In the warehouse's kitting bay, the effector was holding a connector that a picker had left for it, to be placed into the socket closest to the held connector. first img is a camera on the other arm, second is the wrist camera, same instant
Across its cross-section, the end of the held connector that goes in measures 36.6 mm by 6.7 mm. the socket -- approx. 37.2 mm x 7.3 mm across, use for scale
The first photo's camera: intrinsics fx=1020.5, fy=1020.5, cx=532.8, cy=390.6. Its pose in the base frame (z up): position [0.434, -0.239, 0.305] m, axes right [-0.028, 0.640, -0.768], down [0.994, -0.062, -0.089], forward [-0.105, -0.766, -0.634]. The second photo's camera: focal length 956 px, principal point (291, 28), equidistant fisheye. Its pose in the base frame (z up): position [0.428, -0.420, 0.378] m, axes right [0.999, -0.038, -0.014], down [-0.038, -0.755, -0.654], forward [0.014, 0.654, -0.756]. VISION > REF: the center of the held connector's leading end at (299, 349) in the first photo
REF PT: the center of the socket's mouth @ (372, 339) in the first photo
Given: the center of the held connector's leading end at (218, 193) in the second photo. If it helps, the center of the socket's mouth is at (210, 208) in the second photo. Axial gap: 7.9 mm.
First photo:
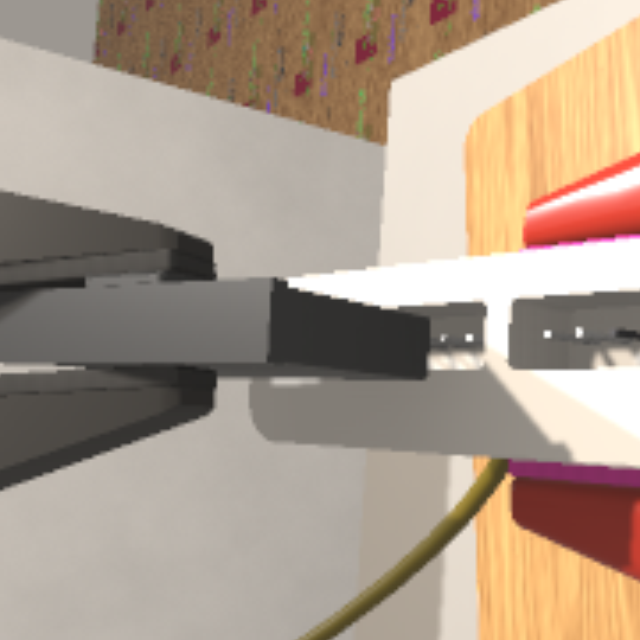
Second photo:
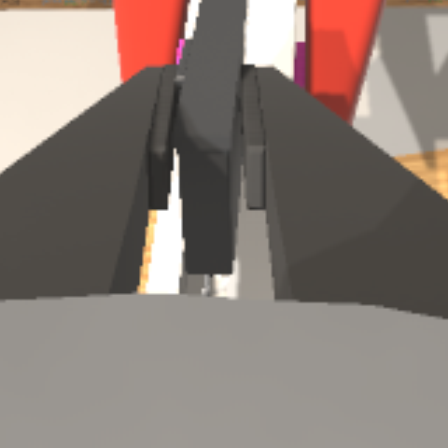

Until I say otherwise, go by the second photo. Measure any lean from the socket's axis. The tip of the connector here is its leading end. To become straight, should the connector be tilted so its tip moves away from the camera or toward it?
It should be tilted so its tip moves away from the camera.

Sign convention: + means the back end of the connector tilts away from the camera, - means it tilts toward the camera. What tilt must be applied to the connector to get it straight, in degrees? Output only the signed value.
-12

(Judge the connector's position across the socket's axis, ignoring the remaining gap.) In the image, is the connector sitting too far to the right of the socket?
Yes

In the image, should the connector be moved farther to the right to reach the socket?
No

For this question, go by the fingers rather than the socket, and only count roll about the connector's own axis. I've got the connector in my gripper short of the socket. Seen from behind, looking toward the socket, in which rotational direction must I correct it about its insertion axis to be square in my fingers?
Counter-clockwise

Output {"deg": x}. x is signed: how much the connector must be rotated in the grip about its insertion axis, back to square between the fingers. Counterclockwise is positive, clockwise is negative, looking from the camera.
{"deg": 4}

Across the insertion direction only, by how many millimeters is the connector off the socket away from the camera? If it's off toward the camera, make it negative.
-3.4 mm

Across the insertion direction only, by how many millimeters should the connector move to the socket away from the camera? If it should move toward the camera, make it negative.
+3.4 mm

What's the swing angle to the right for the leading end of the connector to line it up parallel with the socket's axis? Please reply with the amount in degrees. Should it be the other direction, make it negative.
1
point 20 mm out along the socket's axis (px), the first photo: (218, 319)
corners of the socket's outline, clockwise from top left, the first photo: (282, 315), (487, 300), (483, 369), (279, 371)
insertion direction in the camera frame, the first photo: [0.67, 0.06, 0.74]
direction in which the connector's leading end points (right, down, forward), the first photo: [0.50, 0.06, 0.87]
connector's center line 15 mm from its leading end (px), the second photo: (215, 111)
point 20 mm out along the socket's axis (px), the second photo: (203, 123)
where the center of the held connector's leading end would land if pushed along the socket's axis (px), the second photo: (220, 224)
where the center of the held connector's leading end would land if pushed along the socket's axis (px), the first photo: (354, 355)
